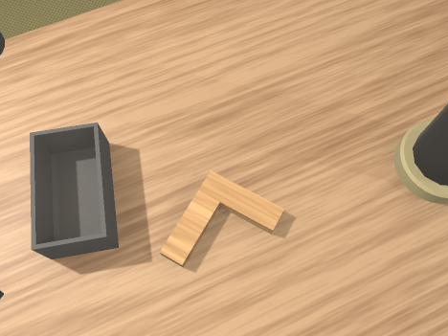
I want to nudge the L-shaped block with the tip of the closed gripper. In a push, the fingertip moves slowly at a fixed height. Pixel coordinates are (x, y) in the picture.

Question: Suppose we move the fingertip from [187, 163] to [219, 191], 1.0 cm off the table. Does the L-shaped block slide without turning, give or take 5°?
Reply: No.
